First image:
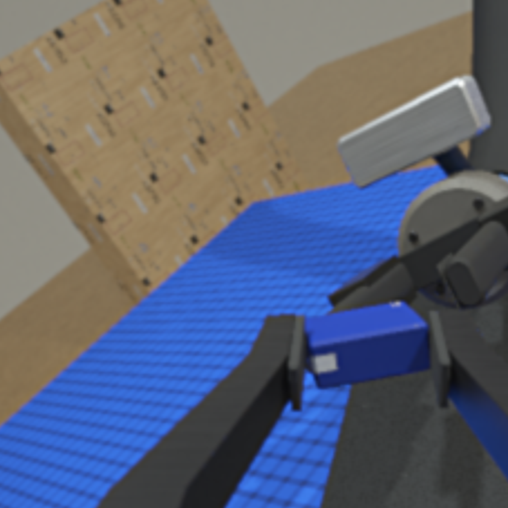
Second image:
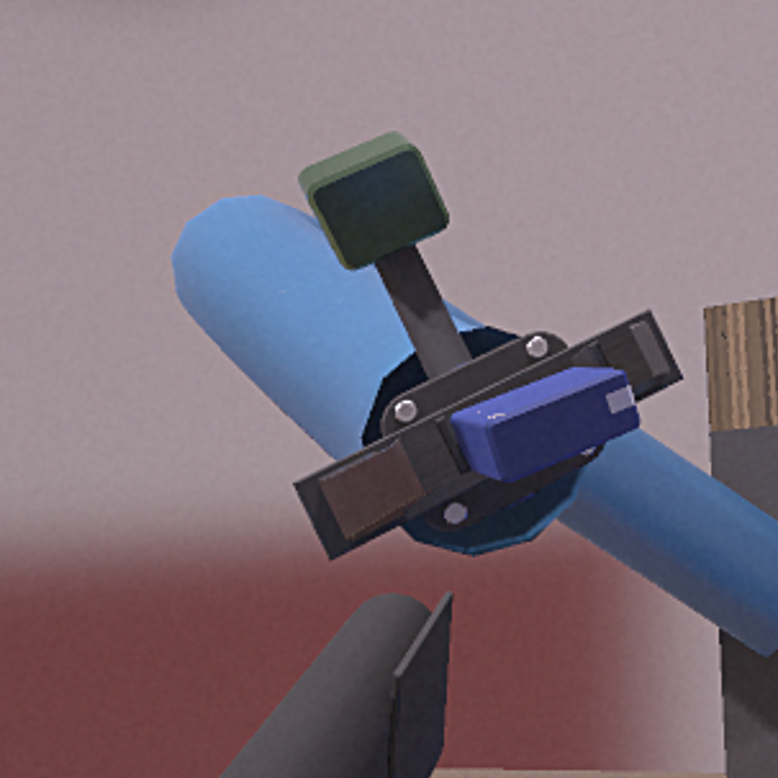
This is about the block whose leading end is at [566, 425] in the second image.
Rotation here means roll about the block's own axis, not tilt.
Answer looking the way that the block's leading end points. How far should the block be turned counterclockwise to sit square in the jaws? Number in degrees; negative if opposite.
-7
